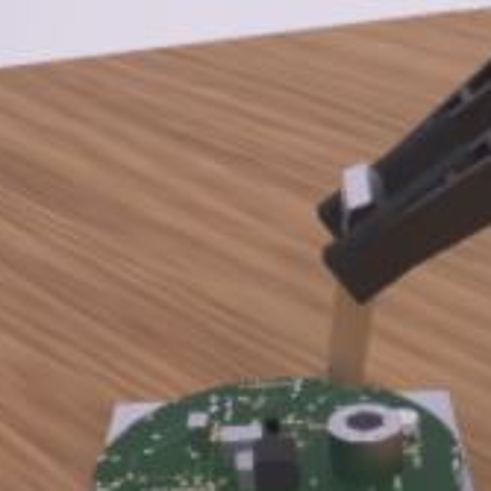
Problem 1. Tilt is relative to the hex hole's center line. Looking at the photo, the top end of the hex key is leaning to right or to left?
right
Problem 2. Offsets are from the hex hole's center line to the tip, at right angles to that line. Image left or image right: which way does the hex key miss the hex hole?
Image left
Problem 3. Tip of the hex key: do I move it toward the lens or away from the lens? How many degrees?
Toward the lens, 5°
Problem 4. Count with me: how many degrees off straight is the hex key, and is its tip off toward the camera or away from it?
5 degrees, away from the camera.
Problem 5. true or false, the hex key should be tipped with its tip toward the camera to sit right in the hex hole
true
